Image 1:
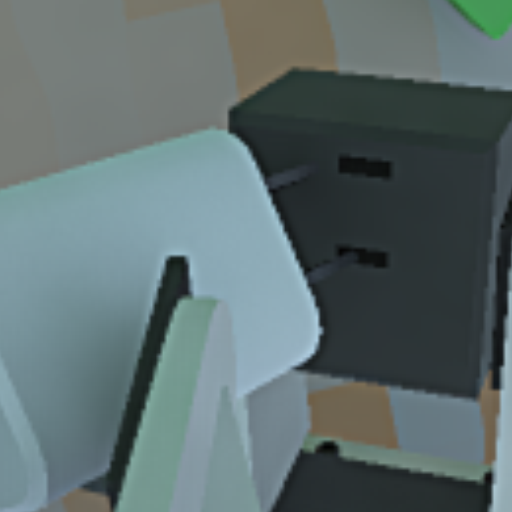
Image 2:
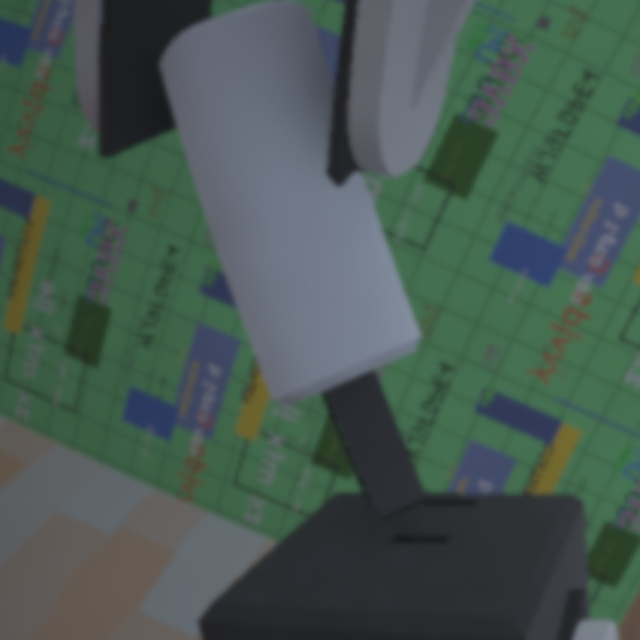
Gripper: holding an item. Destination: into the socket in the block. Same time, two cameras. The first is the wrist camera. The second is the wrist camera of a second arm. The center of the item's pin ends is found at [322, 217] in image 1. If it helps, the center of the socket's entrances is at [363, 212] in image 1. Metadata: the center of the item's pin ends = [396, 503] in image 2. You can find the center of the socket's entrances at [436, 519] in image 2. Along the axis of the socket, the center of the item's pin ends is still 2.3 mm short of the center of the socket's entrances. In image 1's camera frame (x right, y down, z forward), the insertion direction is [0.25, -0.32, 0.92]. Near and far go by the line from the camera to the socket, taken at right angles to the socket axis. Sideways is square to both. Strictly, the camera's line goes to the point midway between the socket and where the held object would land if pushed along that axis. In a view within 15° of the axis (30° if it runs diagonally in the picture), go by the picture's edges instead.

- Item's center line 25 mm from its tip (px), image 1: [194, 271]
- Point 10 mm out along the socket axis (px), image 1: [341, 238]
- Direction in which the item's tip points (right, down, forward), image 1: [0.55, -0.24, 0.80]
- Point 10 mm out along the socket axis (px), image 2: [428, 442]
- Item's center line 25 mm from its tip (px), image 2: [321, 317]
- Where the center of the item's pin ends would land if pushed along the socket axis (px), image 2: [398, 520]
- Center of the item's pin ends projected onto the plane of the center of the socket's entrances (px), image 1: [327, 211]
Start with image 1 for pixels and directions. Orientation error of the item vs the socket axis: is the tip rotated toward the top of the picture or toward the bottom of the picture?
Down
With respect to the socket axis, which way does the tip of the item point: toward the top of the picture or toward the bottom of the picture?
Down
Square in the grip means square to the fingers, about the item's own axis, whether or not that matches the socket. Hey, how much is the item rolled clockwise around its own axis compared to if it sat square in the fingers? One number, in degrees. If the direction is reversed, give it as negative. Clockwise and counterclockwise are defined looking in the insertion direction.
-29
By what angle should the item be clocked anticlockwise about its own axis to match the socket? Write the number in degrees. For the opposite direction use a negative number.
-32
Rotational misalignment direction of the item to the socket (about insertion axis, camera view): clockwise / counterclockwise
counterclockwise
